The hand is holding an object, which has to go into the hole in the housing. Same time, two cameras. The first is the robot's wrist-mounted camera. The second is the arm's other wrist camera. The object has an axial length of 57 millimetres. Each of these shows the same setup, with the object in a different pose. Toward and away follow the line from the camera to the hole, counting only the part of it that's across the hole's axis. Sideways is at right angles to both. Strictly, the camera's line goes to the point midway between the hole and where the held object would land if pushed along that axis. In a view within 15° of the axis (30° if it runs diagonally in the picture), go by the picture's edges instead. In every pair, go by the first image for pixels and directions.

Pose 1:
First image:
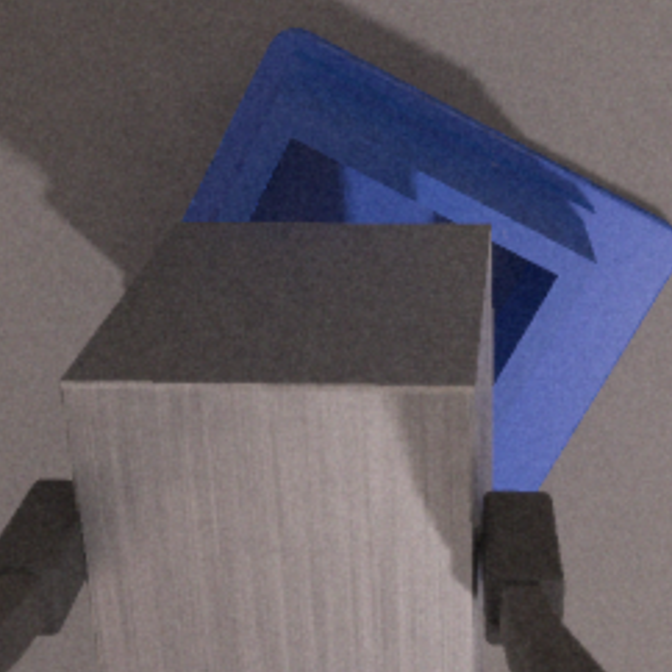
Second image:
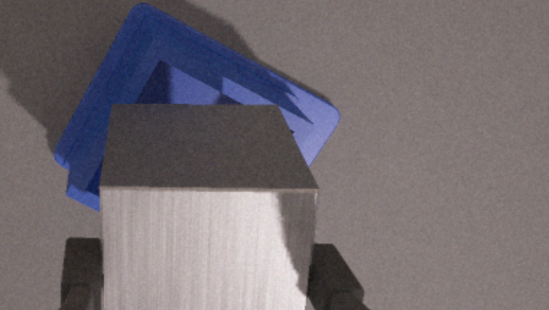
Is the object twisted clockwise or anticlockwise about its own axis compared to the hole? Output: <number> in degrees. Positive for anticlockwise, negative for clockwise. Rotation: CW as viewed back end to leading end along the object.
29.1
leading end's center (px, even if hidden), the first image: (341, 364)
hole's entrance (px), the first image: (358, 332)

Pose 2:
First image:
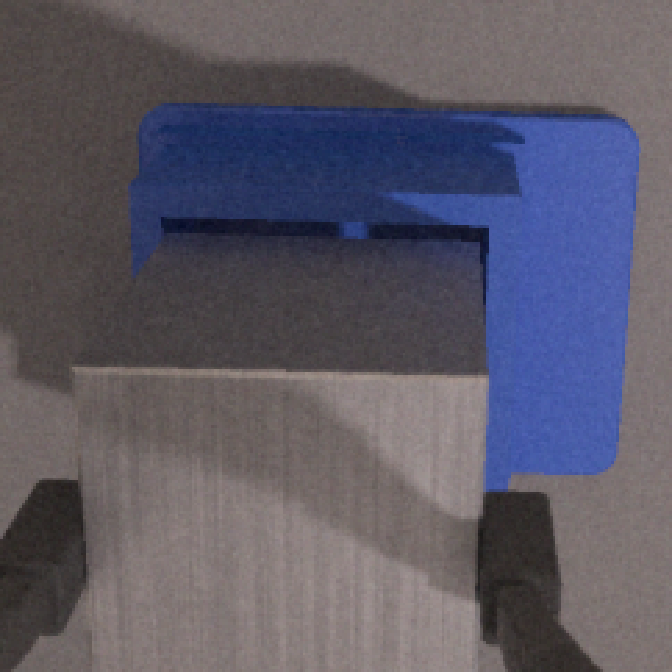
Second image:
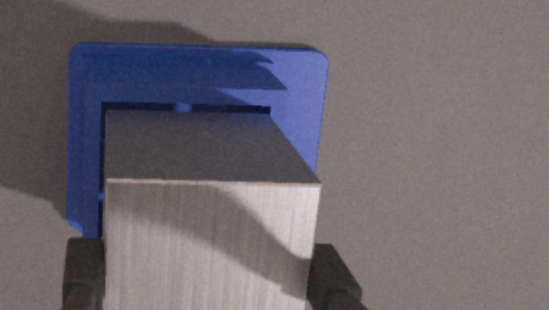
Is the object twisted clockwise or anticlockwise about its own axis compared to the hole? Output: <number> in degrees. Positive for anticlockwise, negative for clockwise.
0.0
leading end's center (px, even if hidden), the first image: (323, 380)
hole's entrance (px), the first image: (325, 373)

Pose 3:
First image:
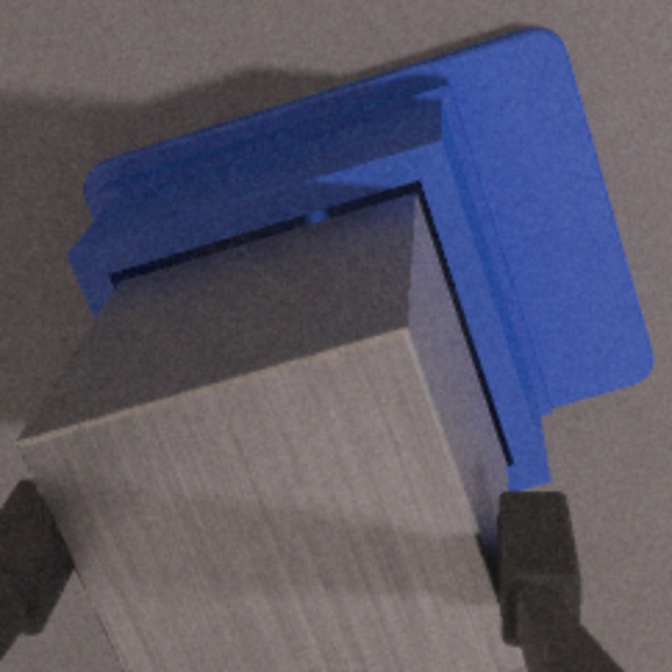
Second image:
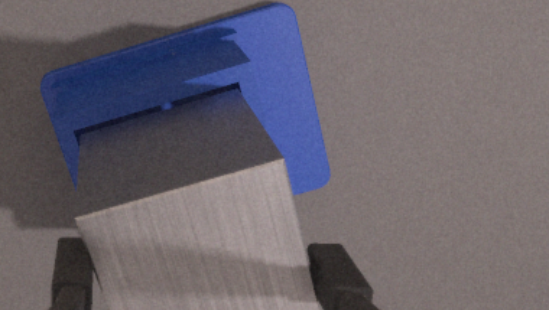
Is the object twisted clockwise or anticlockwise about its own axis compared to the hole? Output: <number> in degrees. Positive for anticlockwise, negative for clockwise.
0.0
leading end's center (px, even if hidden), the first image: (318, 373)
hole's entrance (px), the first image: (317, 372)

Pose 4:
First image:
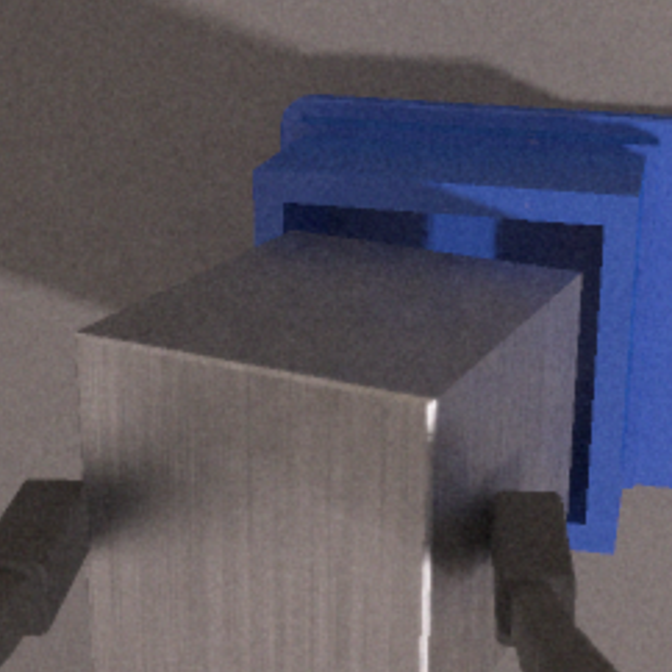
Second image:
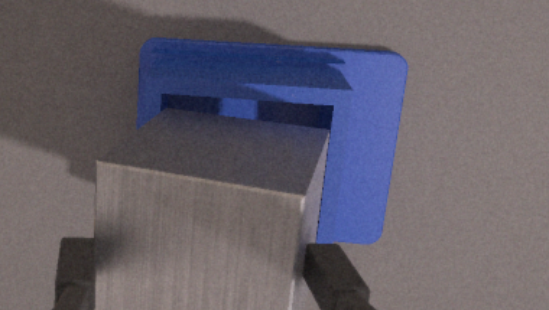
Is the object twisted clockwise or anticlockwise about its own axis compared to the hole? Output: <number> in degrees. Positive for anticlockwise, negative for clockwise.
-0.1
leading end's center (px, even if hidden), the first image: (428, 395)
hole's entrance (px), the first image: (436, 366)
